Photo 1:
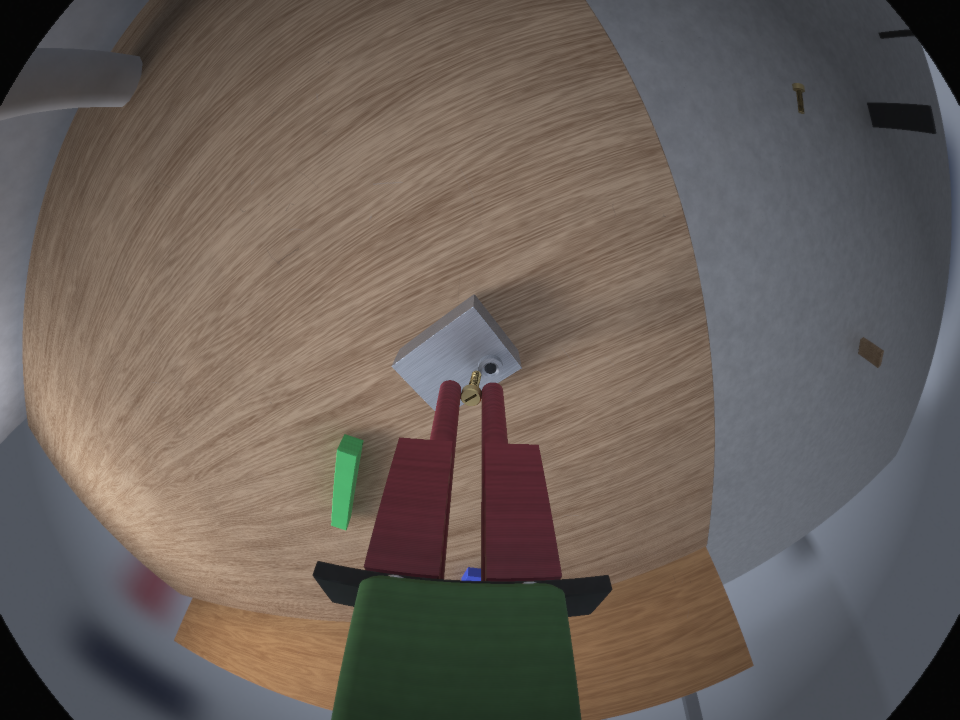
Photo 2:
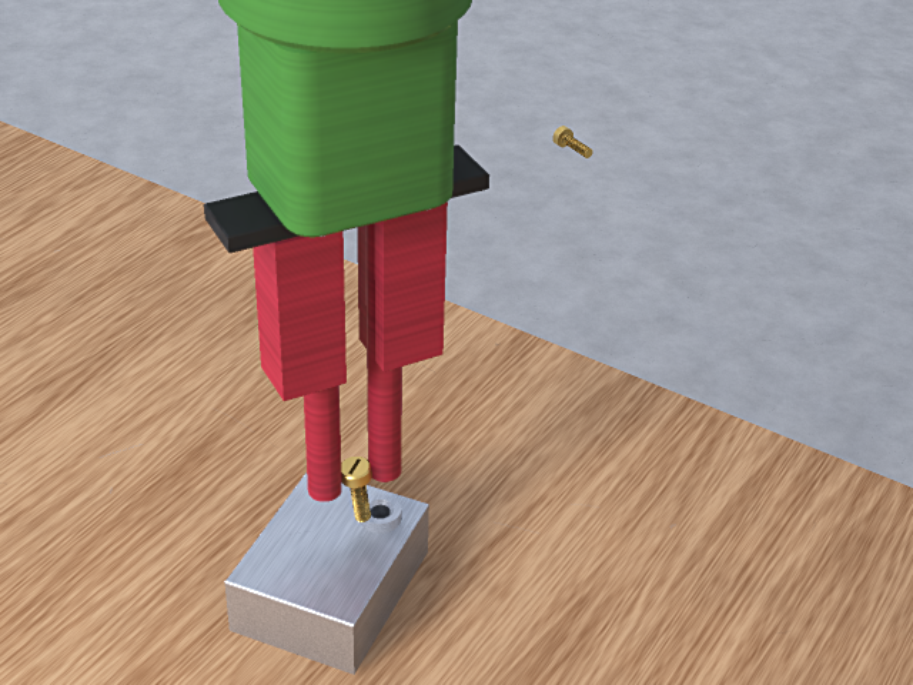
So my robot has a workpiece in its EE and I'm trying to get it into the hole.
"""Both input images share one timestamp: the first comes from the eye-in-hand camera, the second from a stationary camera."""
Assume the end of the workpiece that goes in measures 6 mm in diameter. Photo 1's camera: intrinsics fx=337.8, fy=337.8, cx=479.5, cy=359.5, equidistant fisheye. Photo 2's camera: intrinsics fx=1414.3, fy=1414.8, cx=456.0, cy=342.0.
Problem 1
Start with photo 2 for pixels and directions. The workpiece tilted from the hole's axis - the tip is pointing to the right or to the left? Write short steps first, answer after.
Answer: Tip at (363, 516)
20 mm back along its center line: (356, 478)
If it were straight, that would be at (362, 476)
The difference has a component of 6.0 px to the left
At about 2.83 px/mm, that's 6.0 / 2.83 = 2.1 mm
Its rear end leans asin(2.1 / 20) = 6° that way, so its tip points to the right
So: Right
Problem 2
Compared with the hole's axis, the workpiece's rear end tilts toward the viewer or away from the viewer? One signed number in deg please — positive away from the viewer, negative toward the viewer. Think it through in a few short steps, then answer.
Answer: If it were straight, the workpiece would be seen about 46° from end-on
It's seen about 44° from end-on
Its rear end leans 46 - 44 = 2° toward the viewer, so its tip points away from the viewer
So: -2
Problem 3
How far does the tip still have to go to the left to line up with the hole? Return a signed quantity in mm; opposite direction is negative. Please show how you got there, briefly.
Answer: Tip at (363, 516), hole at (380, 508)
Gap along the axis ≈ 2.0 mm
Pushed straight in, it lands at (363, 520)
Its miss has a component of 17.3 px to the left
Scale that way ≈ 2.74 px/mm
Offset = 17.3 / 2.74 = 6.3 mm
So: -6.3
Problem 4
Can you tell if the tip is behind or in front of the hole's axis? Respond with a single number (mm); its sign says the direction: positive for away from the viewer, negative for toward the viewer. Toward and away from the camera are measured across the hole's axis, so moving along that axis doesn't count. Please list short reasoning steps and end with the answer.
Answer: Photo 2: tip at (363, 516), hole at (380, 508)
Photo 1: tip at (476, 374), hole at (490, 369)
Let g be the gap along the axis, d the offset away from photo 2's camera, and s the offset to the right in photo 2
s ≈ -6.3 mm
In photo 2 it looks -2.8 mm out along the axis: 0.72 g + 0.69 d + 0.01 s = -2.8
In photo 1 it looks 2.6 mm out along the axis: 0.49 g - 0.75 d + 0.45 s = 2.6
Solving: g = 1.9 mm, d = -6.0 mm
So: -6.0
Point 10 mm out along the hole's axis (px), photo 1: (490, 378)
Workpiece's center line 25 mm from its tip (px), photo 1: (470, 397)
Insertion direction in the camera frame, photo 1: [0.01, -0.47, 0.89]
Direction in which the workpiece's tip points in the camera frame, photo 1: [0.12, -0.45, 0.89]
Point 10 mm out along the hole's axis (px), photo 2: (380, 489)
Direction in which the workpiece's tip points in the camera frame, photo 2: [0.07, 0.77, 0.64]
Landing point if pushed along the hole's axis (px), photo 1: (476, 373)
